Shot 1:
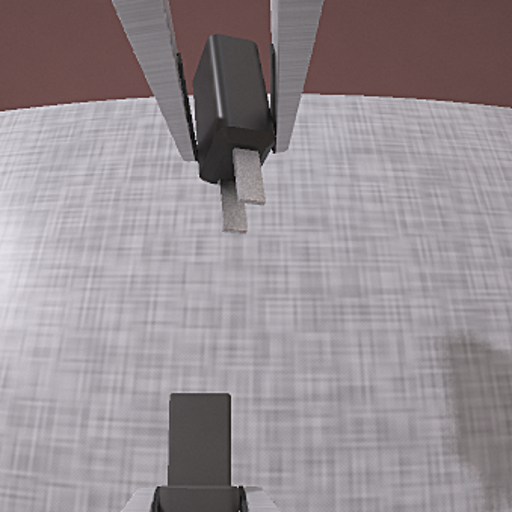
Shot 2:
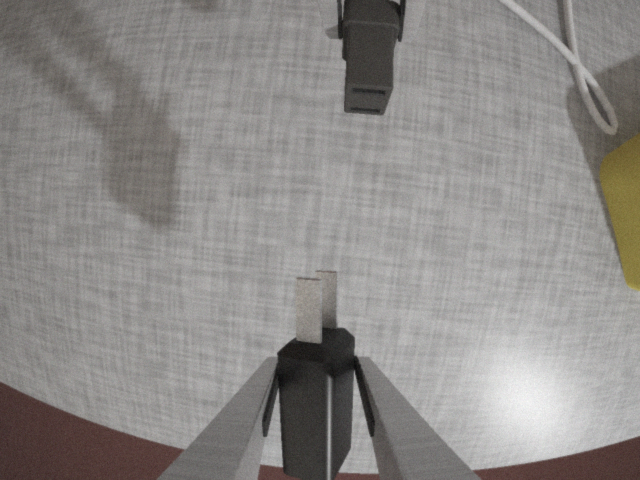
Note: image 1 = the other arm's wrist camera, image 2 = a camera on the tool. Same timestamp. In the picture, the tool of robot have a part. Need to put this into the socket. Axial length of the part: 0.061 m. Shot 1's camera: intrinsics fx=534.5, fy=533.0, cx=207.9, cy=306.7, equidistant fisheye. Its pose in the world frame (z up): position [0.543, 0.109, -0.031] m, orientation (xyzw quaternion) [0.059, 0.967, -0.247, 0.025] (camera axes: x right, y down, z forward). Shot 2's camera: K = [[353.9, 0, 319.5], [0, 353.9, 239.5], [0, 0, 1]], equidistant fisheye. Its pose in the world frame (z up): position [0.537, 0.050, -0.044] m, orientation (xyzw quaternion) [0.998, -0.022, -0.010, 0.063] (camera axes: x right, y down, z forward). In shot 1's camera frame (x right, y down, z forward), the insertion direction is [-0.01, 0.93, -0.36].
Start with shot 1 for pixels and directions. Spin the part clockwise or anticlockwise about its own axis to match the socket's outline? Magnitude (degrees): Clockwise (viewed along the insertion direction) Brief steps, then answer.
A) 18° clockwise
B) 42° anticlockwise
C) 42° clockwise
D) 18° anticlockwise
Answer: Across its tip, its midline runs from [231, 217] to [255, 219]
Matched to the socket, that would run from [230, 219] to [256, 217]
So it's rolled about 18° anticlockwise
Answer: A
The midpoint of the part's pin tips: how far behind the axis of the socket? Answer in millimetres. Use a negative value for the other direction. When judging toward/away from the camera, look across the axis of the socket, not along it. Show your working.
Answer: Shot 1: tip at [243, 218], socket at [202, 402]
Shot 2: tip at [318, 274], socket at [366, 101]
Let g be the gap along the axis, d the offset away from shot 1's camera, and s the offset to the right in shot 1
s ≈ 9.2 mm
In shot 1 it looks 43.5 mm out along the axis: 0.98 g - 0.19 d + 0.01 s = 43.5
In shot 2 it looks 42.8 mm out along the axis: 0.92 g + 0.39 d - 0.02 s = 42.8
Solving: g = 45.1 mm, d = 3.9 mm
Answer: 3.9
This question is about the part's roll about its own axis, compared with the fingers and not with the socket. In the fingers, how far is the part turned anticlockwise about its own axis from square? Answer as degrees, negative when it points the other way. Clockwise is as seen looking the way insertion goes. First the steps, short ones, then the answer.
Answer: Across its tip, its midline runs from [231, 217] to [255, 219]
Square in the fingers, that would run from [230, 219] to [256, 217]
So it's rolled about 21° anticlockwise
Answer: 21
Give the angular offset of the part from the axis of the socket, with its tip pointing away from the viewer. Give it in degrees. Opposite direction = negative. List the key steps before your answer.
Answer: Tip at [243, 218]
50 mm back along its center line: [226, 81]
If it were straight, that would be at [238, 73]
The difference has a component of 7.1 px away from the viewer
At about 2.38 px/mm, that's 7.1 / 2.38 = 3.0 mm
Its rear end leans asin(3.0 / 50) = 3° that way, so its tip points toward the viewer
Answer: -3
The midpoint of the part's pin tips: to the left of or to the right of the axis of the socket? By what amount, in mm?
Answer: Right, 9.2 mm
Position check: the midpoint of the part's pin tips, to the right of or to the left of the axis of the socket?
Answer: Right
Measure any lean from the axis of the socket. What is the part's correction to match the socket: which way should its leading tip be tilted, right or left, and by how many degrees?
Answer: Left, 4 degrees
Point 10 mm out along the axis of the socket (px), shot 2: [364, 138]
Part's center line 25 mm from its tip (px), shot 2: [318, 364]
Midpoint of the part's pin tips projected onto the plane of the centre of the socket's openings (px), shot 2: [331, 104]
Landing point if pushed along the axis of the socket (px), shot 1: [247, 405]
